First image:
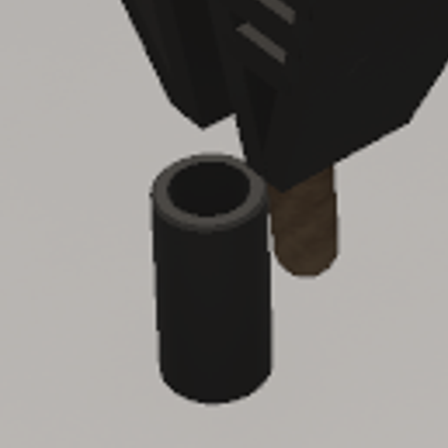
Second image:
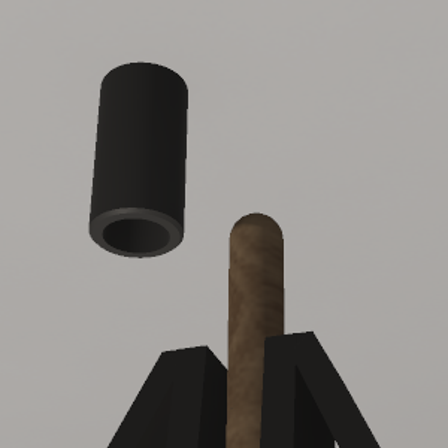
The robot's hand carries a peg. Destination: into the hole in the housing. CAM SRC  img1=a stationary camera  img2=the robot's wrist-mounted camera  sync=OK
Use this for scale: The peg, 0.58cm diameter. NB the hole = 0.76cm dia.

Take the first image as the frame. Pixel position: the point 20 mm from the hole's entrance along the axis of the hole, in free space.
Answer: [201, 7]

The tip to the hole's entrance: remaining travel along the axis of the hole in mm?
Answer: 0.2 mm

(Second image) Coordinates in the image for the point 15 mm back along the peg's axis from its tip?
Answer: [256, 346]

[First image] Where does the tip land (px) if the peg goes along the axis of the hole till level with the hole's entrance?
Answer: [307, 270]

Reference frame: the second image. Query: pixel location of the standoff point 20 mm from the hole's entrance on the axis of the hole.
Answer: [126, 404]

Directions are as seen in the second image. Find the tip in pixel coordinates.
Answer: [256, 216]

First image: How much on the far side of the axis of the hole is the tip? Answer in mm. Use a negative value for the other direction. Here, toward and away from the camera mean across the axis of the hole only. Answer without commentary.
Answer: -11.2

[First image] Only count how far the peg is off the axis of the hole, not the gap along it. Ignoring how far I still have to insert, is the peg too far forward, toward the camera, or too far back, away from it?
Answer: It's too far forward.

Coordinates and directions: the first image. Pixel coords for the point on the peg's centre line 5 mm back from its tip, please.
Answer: [304, 223]

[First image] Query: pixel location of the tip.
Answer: [307, 268]

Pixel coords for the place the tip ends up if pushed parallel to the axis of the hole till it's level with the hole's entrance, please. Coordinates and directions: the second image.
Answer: [256, 215]

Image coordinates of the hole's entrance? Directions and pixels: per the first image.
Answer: [208, 188]

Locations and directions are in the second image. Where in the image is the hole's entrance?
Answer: [136, 236]

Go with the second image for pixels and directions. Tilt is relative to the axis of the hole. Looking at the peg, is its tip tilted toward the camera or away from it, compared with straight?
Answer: toward
